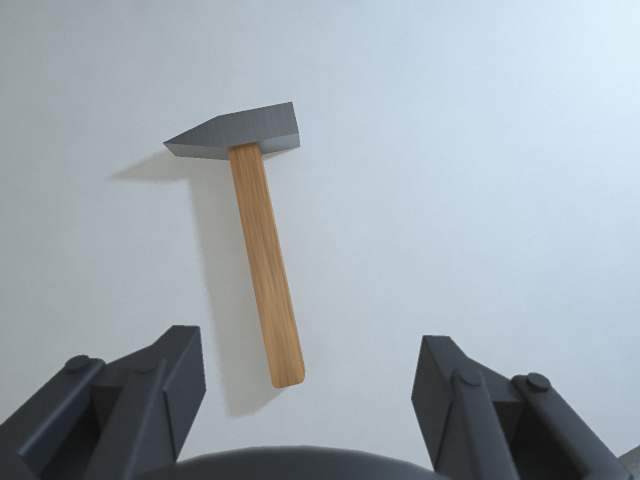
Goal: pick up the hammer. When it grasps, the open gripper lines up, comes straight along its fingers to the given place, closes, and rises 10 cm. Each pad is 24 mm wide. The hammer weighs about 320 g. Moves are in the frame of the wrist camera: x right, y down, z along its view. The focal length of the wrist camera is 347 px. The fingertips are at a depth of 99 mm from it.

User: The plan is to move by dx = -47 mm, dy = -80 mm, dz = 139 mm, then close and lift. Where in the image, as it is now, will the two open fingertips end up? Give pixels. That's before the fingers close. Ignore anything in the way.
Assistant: [203, 172] and [292, 177]

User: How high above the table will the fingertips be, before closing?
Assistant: 9 mm

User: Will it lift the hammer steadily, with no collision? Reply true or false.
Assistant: true

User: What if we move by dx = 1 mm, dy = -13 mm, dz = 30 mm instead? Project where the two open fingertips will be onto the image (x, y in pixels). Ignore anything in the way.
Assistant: [233, 297] and [396, 304]

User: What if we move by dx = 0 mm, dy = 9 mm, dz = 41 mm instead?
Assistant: [237, 348] and [388, 354]

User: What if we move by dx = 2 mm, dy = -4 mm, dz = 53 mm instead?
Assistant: [247, 309] and [386, 315]

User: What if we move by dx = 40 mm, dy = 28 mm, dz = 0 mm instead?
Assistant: [344, 458] and [556, 465]

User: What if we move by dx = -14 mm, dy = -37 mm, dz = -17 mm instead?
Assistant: [118, 227] and [377, 238]
